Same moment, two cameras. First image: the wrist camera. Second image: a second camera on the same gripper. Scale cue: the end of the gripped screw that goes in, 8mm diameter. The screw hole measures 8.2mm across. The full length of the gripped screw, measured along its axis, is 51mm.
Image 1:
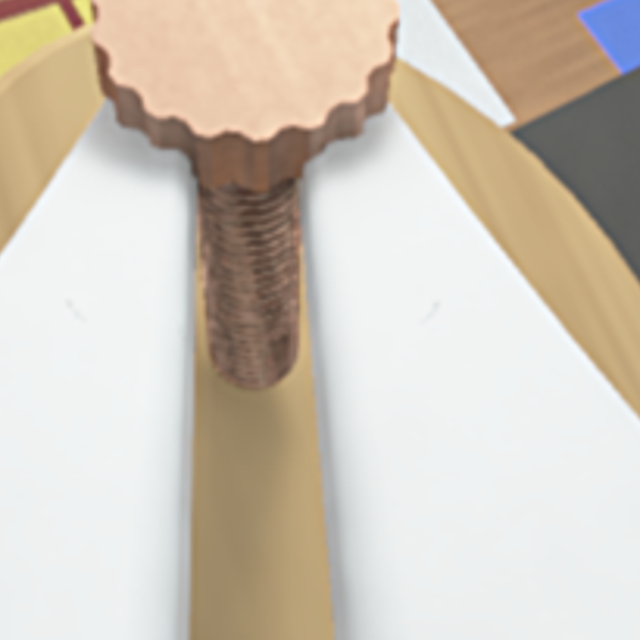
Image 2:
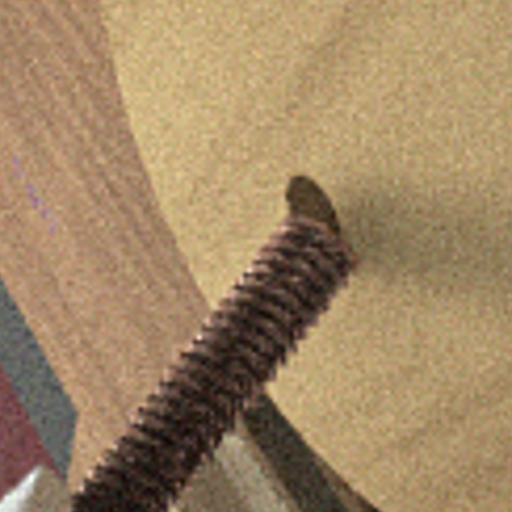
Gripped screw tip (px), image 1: [253, 345]
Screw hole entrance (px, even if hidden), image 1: [256, 312]
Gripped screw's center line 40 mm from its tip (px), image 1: [245, 94]
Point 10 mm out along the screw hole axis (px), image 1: [312, 265]
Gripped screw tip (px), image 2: [321, 242]
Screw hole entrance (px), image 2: [312, 217]
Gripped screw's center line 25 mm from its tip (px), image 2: [148, 467]
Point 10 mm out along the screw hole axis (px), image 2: [217, 255]
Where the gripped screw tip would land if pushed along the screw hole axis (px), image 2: [343, 233]
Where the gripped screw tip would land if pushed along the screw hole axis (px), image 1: [241, 355]

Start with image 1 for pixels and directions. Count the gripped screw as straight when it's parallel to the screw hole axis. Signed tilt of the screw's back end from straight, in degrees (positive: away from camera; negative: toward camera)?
-22°

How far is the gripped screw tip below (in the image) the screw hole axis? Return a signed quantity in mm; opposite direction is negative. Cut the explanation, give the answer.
+1.8

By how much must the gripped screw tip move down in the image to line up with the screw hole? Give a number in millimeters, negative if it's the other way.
-1.8

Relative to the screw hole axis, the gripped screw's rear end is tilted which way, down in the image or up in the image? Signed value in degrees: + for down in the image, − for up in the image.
-18

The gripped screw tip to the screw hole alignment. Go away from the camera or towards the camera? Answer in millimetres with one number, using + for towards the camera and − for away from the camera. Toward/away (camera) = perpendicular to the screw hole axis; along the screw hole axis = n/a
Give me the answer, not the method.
-4.1
